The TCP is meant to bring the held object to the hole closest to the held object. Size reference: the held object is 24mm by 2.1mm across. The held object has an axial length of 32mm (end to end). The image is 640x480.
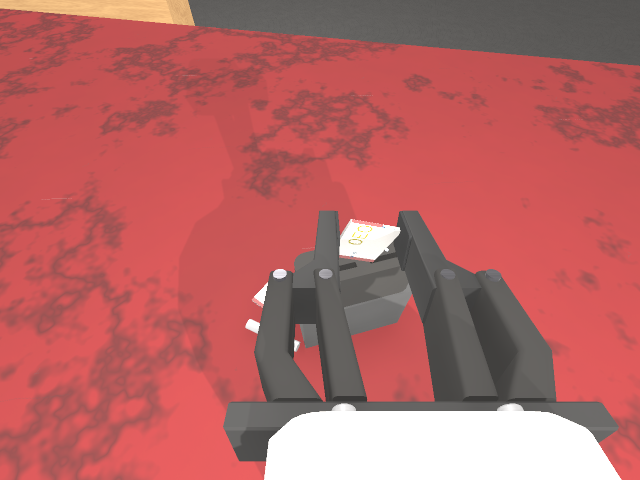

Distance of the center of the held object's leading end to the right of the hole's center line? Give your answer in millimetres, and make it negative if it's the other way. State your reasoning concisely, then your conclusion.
Lower end at [351, 257], hole at [335, 269]
Gap along the axis ≈ 13.7 mm
Pushed straight in, it lands at [349, 271]
Its miss has a component of 14.4 px right
Scale that way ≈ 1.79 px/mm
Offset = 14.4 / 1.79 = 8.0 mm
Answer: +8.0
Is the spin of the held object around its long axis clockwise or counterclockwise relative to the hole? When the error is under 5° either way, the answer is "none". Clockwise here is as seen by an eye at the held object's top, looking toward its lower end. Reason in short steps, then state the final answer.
Across its lower end, its midline runs from [329, 254] to [372, 260]
Matched to the hole, that would run from [330, 260] to [371, 255]
So it's rolled about 16° clockwise
Answer: Clockwise
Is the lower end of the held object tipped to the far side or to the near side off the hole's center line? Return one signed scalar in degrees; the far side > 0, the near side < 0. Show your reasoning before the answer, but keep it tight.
Lower end at [351, 257]
30 mm back along its center line: [375, 227]
If it were straight, that would be at [356, 220]
The difference has a component of 3.7 px to the near side
At about 1.71 px/mm, that's 3.7 / 1.71 = 2.2 mm
Its top leans asin(2.2 / 30) = 4° that way, so its lower end points to the far side
Answer: +4
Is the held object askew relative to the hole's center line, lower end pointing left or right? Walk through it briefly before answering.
Lower end at [351, 257]
30 mm back along its center line: [375, 227]
If it were straight, that would be at [356, 220]
The difference has a component of 18.9 px right
At about 2.27 px/mm, that's 18.9 / 2.27 = 8.3 mm
Its top leans asin(8.3 / 30) = 16° that way, so its lower end points left
Answer: Left
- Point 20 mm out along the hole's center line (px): [336, 248]
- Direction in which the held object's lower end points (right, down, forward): [-0.27, 0.49, 0.83]
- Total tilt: 17°
